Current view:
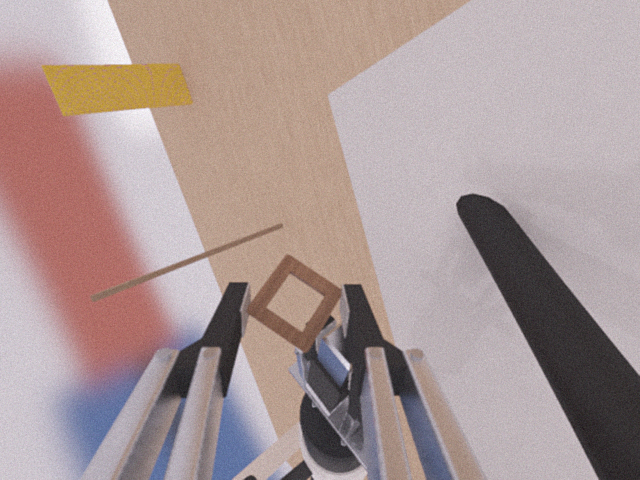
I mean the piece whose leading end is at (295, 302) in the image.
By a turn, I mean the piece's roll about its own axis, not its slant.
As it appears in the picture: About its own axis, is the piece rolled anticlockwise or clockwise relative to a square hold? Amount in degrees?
32 degrees clockwise
